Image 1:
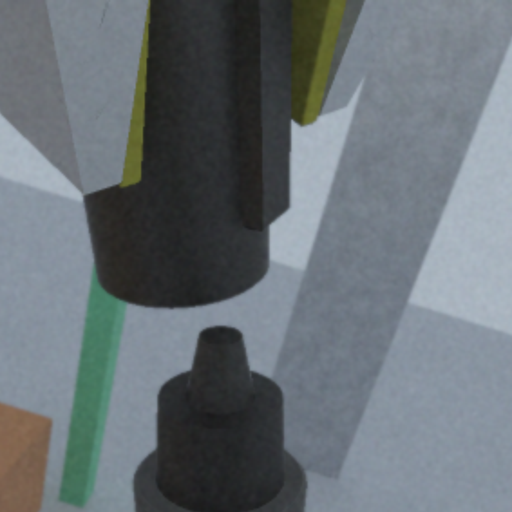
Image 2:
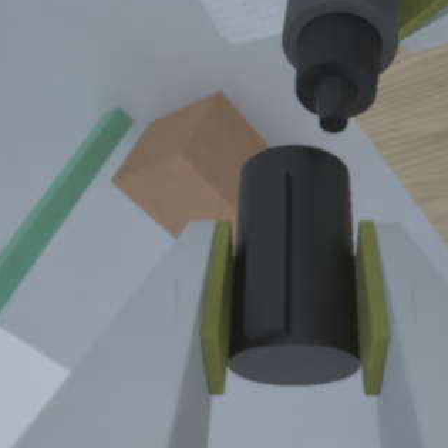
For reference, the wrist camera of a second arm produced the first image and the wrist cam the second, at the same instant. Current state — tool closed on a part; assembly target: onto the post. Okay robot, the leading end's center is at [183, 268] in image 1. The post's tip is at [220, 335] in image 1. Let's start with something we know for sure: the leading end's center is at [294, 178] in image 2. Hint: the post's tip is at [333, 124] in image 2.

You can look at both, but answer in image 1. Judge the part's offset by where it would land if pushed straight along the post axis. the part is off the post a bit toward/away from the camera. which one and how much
away, 15.1 mm
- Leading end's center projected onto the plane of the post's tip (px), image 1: [183, 280]
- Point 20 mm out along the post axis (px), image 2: [324, 229]
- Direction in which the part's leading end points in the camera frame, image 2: [0.00, -0.86, 0.50]
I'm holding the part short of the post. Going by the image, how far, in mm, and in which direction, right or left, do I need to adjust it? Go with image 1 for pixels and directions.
4.1 mm, right
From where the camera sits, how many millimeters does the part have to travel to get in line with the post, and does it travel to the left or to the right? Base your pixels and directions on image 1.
4.1 mm, to the right
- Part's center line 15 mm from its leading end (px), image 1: [170, 130]
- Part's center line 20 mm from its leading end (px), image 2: [294, 275]
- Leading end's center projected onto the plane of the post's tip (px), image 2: [295, 172]
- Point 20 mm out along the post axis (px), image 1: [221, 119]
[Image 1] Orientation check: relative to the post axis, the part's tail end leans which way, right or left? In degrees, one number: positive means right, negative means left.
-3.6
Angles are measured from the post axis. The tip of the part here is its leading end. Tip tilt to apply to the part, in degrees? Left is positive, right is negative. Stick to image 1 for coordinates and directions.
+3.6°
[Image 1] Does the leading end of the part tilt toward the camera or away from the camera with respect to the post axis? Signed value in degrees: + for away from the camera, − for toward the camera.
+4.0
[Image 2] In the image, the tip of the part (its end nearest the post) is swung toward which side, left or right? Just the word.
left
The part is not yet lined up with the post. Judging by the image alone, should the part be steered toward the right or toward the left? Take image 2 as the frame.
Toward the right
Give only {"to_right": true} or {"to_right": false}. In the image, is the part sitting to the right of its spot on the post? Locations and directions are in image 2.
{"to_right": false}
